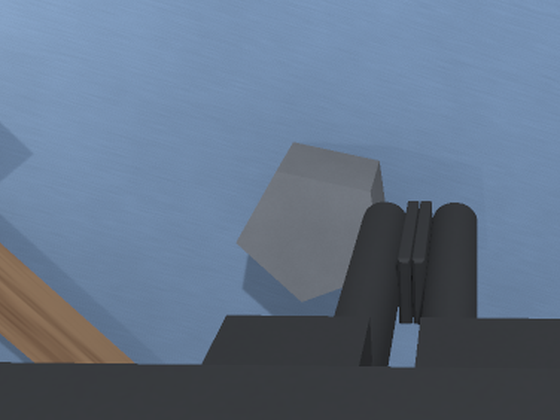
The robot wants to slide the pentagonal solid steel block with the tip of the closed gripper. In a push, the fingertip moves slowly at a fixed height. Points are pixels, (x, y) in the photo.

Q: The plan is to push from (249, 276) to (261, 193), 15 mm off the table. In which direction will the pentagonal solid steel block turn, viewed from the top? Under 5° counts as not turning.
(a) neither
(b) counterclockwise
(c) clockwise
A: c
